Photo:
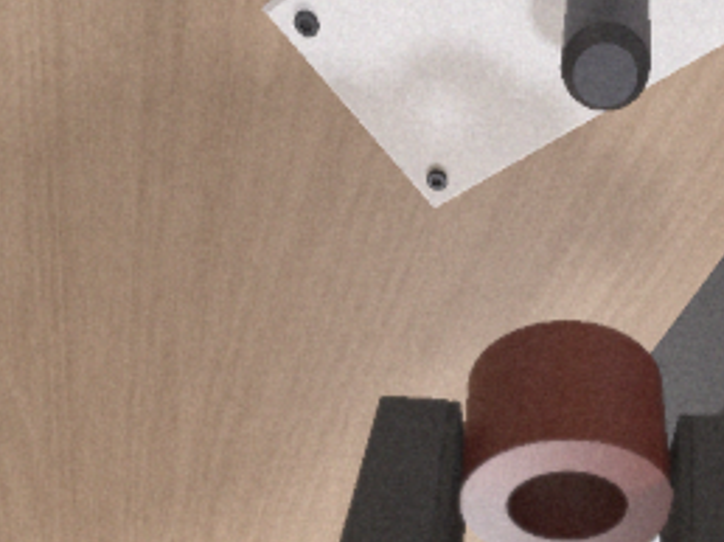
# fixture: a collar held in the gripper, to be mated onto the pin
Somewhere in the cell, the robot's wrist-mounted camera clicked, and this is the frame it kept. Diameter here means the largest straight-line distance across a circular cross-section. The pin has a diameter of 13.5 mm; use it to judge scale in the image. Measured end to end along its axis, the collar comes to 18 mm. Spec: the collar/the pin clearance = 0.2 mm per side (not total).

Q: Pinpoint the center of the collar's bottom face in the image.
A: [565, 391]

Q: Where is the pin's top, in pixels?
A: [605, 76]

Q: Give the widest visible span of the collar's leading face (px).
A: 194 px

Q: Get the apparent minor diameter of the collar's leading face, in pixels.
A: 133 px

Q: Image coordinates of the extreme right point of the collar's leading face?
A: [661, 391]

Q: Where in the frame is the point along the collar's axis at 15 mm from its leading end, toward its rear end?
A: [566, 488]

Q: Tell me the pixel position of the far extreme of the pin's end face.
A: [603, 106]

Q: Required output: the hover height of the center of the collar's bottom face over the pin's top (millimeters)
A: 53.9 mm

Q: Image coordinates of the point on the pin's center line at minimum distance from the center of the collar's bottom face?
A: [595, 336]

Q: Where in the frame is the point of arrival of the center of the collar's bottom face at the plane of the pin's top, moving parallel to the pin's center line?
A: [580, 134]

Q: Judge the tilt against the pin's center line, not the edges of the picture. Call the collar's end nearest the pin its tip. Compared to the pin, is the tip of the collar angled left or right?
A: Left.

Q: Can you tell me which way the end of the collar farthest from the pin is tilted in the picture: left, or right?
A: Right

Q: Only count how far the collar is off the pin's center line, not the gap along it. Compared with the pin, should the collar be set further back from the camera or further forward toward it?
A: Further forward

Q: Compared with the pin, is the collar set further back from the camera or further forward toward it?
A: Further back

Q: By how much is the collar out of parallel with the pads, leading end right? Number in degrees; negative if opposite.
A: -3

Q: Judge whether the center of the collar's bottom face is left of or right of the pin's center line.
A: Left

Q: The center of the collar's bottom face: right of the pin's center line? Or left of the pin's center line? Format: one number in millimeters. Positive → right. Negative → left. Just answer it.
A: -3.3
